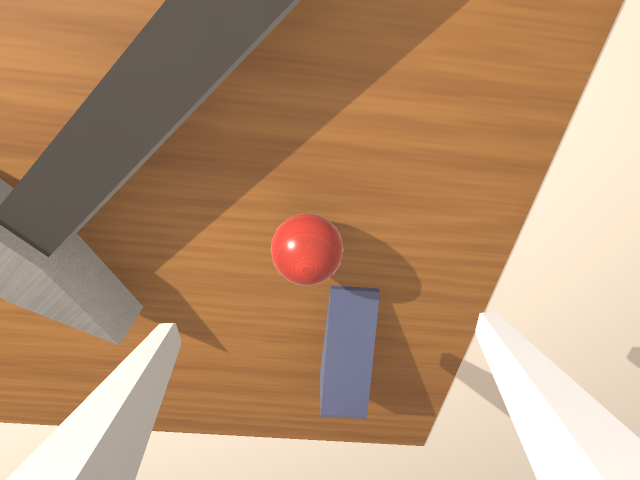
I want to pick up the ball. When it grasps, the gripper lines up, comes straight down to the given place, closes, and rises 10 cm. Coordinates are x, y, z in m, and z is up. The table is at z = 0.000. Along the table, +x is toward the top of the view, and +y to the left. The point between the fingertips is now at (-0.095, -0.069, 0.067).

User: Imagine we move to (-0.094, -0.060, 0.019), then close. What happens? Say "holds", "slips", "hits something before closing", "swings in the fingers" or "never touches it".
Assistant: holds

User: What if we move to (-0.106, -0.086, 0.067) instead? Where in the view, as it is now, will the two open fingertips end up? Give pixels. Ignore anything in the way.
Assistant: (238, 355) and (522, 346)

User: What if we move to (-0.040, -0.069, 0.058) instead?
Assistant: (145, 144) and (513, 129)

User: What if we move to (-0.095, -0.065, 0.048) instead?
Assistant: (184, 294) and (445, 285)

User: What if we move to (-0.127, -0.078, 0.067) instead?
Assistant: (222, 396) and (484, 388)

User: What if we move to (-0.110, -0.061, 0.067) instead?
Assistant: (161, 364) and (443, 355)

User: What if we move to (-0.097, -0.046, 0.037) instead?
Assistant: (146, 278) and (388, 270)
